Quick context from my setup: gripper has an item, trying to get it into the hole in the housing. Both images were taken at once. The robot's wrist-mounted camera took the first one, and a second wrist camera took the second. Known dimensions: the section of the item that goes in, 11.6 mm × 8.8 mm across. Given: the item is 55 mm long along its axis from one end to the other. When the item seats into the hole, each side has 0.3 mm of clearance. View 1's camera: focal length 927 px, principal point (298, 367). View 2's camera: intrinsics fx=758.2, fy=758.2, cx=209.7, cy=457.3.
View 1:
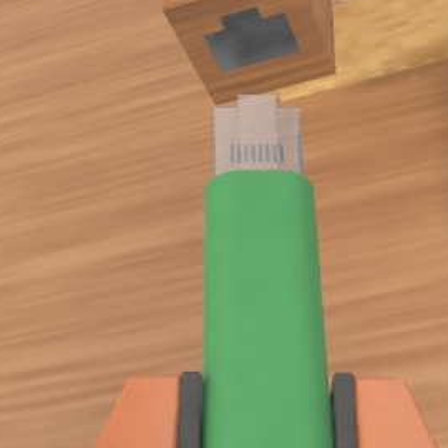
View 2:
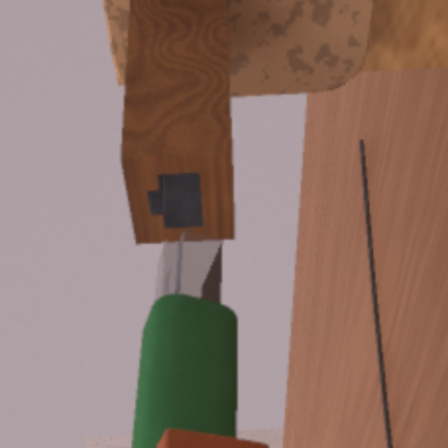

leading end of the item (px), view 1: (256, 124)
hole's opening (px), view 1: (252, 43)
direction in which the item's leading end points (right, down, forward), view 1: [-0.05, -0.84, 0.54]
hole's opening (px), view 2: (181, 201)
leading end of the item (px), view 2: (193, 258)
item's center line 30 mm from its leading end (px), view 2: (185, 401)
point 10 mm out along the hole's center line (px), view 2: (181, 242)
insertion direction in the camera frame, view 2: [-0.02, -0.87, 0.49]
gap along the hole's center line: 13.9 mm
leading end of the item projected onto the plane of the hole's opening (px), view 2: (192, 201)
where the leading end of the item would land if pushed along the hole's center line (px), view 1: (257, 54)
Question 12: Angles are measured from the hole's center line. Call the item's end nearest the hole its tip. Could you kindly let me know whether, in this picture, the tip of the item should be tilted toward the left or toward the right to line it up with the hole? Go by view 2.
The tip should be tilted toward the left.
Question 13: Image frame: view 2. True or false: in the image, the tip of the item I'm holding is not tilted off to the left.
True
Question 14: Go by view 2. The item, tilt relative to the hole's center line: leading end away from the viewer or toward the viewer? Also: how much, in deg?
away, 2°
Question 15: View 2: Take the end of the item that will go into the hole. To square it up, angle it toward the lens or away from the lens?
Toward the lens
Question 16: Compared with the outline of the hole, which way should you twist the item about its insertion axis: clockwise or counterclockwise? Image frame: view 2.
Twist it counterclockwise.
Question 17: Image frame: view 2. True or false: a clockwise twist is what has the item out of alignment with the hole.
True
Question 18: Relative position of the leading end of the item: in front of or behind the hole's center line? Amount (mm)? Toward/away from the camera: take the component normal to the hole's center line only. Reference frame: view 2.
in front, 0.1 mm
